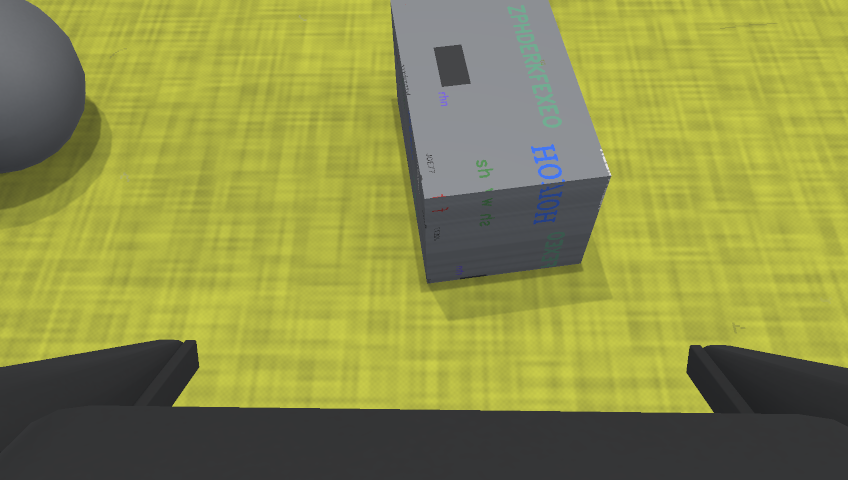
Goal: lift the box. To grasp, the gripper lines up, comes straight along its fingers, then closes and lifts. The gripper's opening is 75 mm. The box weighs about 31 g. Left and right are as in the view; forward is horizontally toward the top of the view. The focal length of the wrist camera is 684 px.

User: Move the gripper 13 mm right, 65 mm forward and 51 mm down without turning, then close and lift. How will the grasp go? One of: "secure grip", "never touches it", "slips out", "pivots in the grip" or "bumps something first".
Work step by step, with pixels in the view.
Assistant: Open fingertips: (344, 203) and (625, 204)
Their height above the table: 18 mm
Way in: clear.
The fingers overlap it by 21 mm from their tips.
Width at the pads: 44 mm
Once gripped, the pads press on it head-on.
Weight: about 31 g
Center of mass: (485, 131)
The pads can hold that.
Answer: secure grip

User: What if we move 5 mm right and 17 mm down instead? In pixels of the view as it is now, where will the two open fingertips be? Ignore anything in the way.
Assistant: (255, 390) and (686, 395)

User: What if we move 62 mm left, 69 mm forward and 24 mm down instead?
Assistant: (23, 127) and (334, 128)
